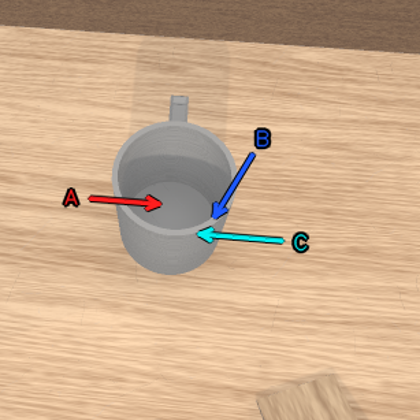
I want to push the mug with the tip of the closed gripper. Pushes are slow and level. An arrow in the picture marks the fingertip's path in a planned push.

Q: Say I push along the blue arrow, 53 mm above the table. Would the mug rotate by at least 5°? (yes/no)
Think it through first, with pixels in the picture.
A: The push goes from (252, 154) to (215, 216).
In the picture, it goes mostly down.
The center of mass is at (172, 197). Projected to the push's height, it's at (172, 189).
The push's line passes right of the center of mass.
Pushing down, right of the center of mass, turns it clockwise.
Answer: yes
